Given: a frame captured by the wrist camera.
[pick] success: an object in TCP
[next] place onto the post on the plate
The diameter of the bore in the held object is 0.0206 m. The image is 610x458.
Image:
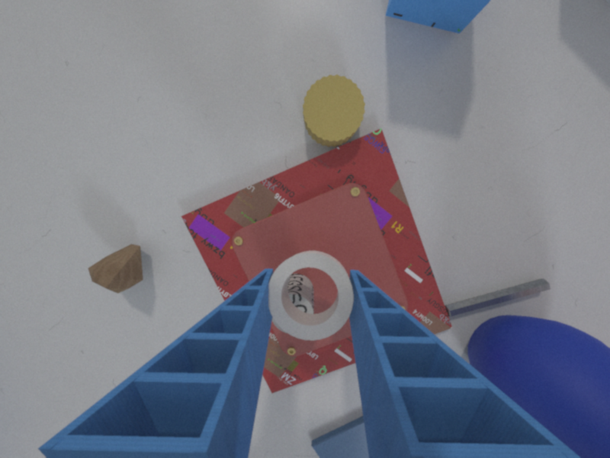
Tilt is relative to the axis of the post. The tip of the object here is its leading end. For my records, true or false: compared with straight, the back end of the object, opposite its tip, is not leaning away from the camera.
True
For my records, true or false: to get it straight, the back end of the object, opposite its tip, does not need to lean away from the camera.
False
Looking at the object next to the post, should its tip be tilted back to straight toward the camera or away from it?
Its tip should be tilted back toward the camera.
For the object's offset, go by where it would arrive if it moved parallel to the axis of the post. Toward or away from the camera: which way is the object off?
Toward the camera
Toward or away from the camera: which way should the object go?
Away from the camera
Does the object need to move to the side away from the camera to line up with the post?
Yes
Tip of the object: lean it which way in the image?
Left
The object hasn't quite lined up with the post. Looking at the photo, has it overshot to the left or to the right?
It has overshot to the right.
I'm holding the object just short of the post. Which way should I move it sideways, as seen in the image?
Left.
